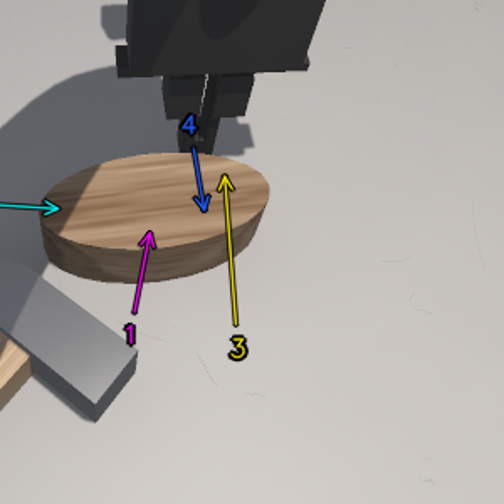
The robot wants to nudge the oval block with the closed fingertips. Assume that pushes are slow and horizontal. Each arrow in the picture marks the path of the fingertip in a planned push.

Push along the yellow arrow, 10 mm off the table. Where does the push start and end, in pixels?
From (235, 325) to (224, 176)

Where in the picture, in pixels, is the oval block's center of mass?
(153, 217)

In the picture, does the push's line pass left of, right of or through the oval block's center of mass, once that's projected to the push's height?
Right of it

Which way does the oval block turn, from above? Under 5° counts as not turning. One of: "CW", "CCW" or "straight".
CCW
